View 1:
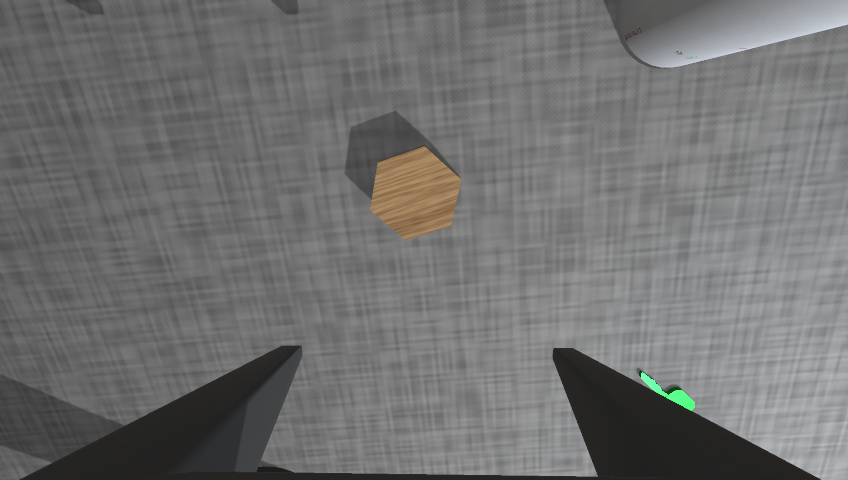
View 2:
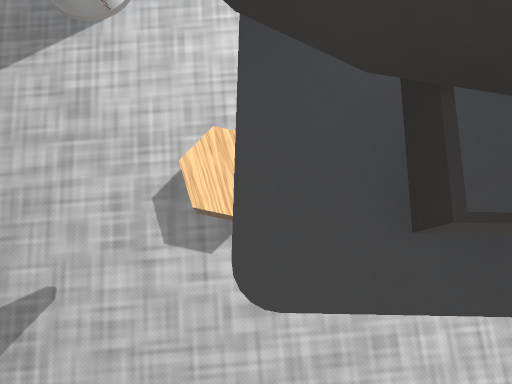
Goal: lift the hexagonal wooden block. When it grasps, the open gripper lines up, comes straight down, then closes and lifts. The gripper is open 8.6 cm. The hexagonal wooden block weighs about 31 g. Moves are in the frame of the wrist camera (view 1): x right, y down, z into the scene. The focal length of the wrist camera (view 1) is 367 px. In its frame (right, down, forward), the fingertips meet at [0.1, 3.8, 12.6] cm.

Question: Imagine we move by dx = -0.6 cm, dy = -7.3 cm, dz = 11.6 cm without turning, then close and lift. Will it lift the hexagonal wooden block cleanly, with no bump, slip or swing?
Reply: Yes.

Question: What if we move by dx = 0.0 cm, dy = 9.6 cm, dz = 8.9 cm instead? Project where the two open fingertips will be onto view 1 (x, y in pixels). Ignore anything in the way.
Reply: [352, 467] and [499, 469]

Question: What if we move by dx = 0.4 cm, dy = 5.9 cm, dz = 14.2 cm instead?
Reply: [372, 372] and [490, 373]

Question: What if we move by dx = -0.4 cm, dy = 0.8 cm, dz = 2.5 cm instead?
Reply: [313, 351] and [522, 353]

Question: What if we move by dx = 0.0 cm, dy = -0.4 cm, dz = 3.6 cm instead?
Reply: [329, 316] and [523, 317]

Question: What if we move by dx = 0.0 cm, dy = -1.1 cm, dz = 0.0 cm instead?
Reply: [302, 317] and [552, 319]

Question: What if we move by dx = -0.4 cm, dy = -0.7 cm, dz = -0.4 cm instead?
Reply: [285, 333] and [544, 336]

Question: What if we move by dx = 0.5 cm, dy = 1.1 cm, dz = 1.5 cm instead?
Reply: [329, 367] and [553, 369]

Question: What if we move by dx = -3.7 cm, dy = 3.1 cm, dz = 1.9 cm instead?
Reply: [224, 415] and [442, 418]
